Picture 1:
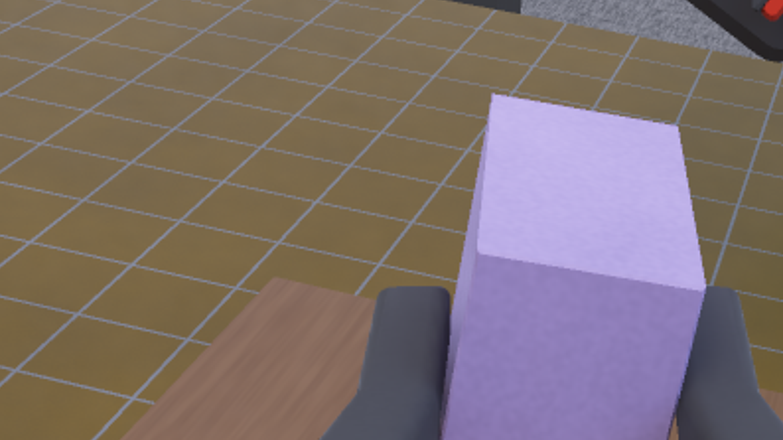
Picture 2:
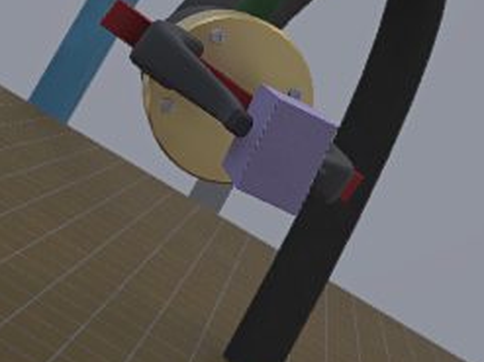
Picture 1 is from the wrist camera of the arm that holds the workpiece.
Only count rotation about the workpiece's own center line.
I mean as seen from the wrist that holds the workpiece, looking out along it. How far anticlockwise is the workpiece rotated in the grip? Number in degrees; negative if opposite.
-10.6
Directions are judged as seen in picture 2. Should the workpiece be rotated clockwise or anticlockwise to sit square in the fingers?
clockwise
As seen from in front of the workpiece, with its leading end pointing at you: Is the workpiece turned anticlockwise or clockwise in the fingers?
anticlockwise
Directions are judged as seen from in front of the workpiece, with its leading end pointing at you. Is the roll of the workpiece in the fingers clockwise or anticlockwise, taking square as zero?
anticlockwise
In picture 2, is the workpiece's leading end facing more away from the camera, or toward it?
toward
